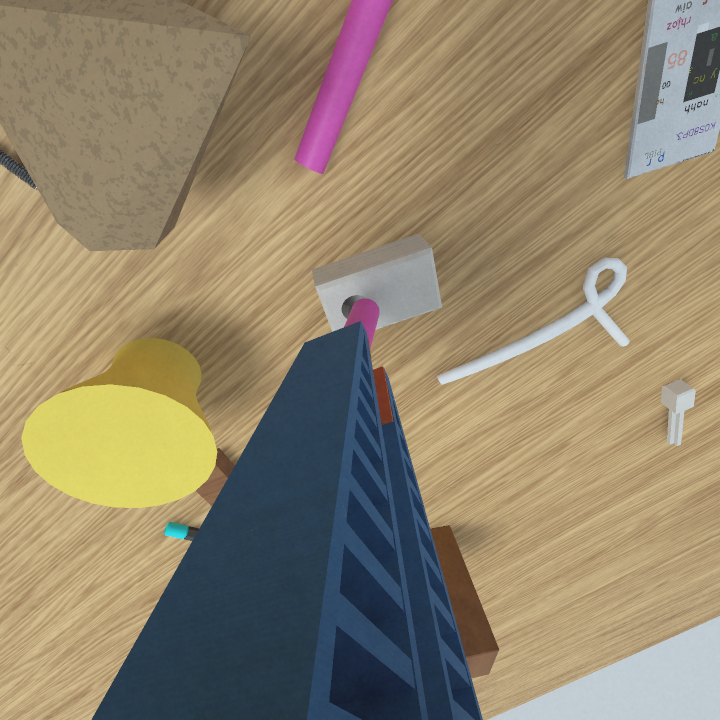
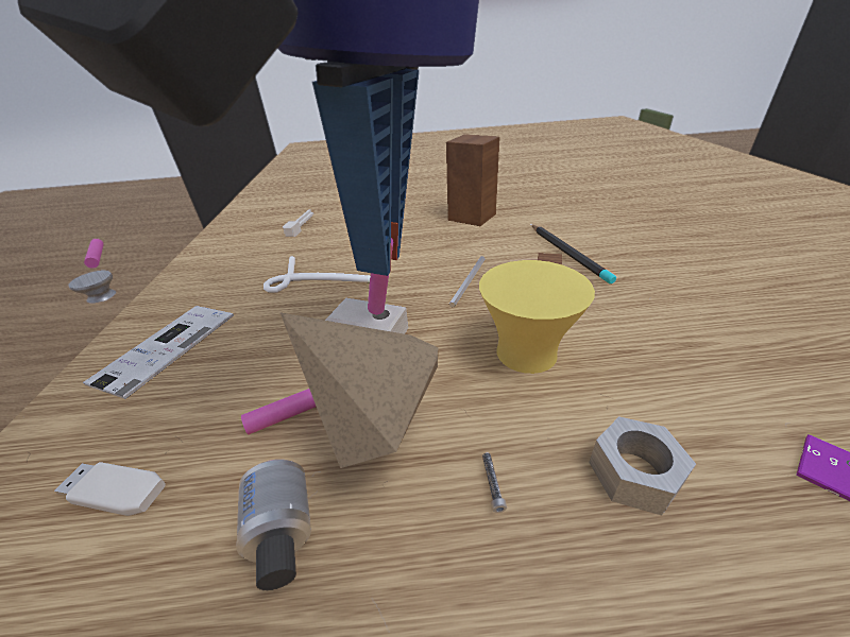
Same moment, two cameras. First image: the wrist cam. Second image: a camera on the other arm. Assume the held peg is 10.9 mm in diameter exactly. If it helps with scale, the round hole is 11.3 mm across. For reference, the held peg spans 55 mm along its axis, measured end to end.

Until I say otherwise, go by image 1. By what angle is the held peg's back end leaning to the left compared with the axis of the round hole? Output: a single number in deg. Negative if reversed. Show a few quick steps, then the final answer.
Tip at x=365, y=311
10 mm back along its center line: x=361, y=322
If it were straight, that would be at x=370, y=324
The difference has a component of 7.8 px to the left
At about 2.74 px/mm, that's 7.8 / 2.74 = 2.8 mm
Its back end leans asin(2.8 / 10) = 16° that way, so its tip points to the right
Final answer: 16
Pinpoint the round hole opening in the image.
x=355, y=308
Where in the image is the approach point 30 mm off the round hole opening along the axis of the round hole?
x=370, y=349
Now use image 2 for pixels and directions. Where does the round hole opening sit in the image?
x=381, y=314
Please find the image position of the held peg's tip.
x=376, y=308
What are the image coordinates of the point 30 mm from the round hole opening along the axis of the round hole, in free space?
x=374, y=273
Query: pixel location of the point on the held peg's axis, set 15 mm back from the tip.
x=377, y=292
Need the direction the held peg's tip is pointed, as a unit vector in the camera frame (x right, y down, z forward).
[-0.17, 0.63, 0.75]
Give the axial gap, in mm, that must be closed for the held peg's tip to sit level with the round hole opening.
4.0 mm
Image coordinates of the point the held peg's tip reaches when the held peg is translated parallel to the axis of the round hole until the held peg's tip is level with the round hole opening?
x=376, y=313
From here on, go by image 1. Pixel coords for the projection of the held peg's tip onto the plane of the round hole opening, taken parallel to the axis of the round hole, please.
x=363, y=306
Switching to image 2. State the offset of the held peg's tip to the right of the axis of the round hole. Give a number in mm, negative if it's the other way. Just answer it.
-2.5
